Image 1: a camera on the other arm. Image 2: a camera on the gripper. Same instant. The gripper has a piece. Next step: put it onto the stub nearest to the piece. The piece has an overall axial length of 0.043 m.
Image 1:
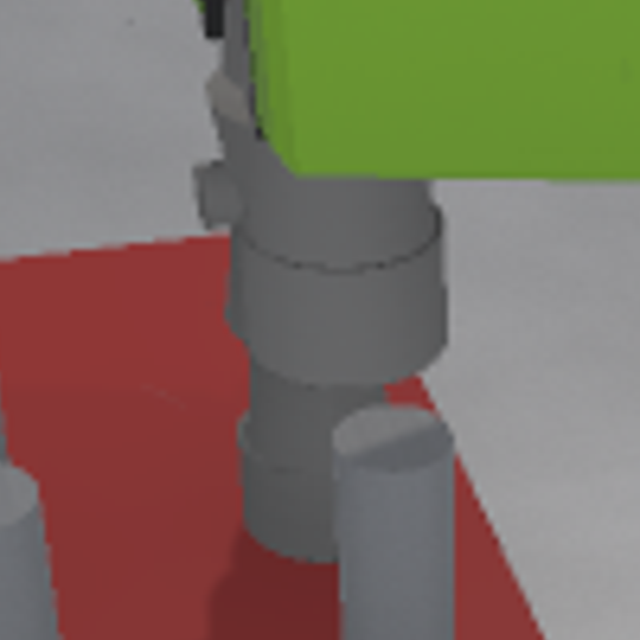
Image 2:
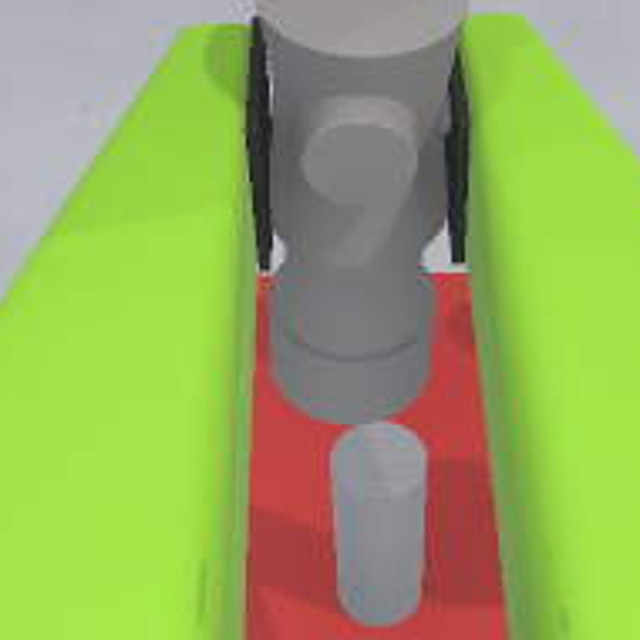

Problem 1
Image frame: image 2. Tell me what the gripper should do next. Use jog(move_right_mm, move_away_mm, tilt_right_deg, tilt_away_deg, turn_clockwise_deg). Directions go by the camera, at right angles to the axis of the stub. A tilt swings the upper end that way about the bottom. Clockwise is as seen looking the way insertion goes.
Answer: jog(2.6, -3.9, -3, 0, 0)

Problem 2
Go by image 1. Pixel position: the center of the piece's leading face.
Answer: [348, 340]

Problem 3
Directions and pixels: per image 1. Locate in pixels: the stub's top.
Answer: [392, 438]

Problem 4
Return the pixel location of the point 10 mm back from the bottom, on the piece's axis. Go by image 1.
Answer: [341, 219]

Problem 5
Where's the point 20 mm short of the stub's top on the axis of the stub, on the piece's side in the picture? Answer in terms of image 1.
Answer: [385, 212]

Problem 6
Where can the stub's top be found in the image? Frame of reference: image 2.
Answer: [378, 459]

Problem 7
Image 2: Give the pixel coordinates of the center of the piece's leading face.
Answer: [350, 362]

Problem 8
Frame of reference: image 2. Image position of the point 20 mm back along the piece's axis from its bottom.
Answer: [355, 216]

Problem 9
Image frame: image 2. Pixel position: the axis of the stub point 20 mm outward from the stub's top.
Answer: [377, 334]

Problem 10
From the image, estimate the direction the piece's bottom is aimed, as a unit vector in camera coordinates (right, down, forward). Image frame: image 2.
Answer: [0.00, 0.76, 0.65]

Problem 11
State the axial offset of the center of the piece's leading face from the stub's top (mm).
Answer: 11

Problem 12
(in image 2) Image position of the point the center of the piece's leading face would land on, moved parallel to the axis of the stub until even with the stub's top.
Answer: [352, 429]

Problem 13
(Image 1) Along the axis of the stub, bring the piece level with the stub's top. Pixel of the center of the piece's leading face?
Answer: [354, 462]

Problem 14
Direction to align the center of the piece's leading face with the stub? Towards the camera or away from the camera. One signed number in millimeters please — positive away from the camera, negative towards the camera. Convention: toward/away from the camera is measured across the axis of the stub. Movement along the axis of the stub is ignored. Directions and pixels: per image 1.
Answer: 3

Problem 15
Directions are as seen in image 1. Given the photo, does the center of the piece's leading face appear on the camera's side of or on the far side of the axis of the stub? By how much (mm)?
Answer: 3 mm to the camera's side
